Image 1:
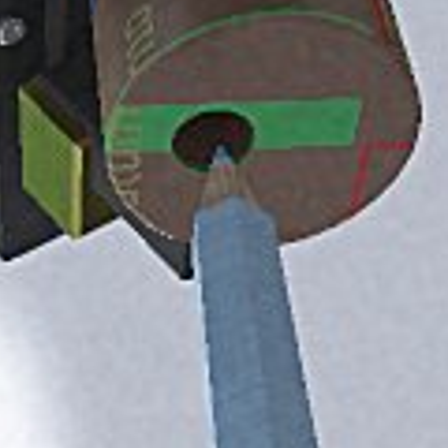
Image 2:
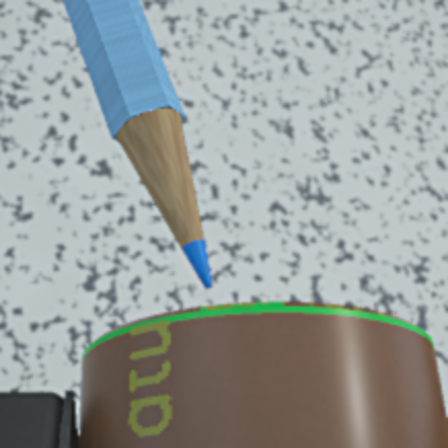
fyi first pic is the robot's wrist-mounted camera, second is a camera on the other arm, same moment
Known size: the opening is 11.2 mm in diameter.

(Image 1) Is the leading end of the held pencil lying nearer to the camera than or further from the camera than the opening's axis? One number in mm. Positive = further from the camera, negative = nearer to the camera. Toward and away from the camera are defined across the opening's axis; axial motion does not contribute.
-4.5

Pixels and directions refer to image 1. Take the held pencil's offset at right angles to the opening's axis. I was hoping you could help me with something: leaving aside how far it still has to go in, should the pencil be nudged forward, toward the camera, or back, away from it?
back
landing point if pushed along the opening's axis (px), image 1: [214, 115]
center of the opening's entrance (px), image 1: [213, 141]
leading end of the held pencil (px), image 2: [209, 287]
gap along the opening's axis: 6.5 mm
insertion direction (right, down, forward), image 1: [-0.07, -0.80, 0.60]

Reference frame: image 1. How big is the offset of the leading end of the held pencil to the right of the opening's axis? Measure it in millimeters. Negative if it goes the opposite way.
+0.7

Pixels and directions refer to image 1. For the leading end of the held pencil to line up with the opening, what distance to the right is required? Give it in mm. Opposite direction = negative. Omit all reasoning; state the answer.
-0.7
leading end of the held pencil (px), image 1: [220, 150]
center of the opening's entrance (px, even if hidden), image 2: [250, 340]

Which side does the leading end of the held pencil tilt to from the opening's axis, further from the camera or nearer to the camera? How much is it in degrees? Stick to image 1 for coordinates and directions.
19.1° further
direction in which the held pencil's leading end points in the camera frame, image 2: [0.32, 0.89, -0.33]
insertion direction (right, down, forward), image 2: [0.00, 0.90, -0.43]
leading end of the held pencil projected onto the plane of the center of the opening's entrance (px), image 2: [211, 340]
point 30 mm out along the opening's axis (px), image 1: [243, 315]
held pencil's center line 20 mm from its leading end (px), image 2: [155, 144]

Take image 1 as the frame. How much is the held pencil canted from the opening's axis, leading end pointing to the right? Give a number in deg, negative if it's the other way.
+0.9

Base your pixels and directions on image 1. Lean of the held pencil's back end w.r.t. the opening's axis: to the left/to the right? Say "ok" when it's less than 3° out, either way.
ok
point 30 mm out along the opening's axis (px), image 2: [236, 123]
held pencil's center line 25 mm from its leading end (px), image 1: [233, 246]
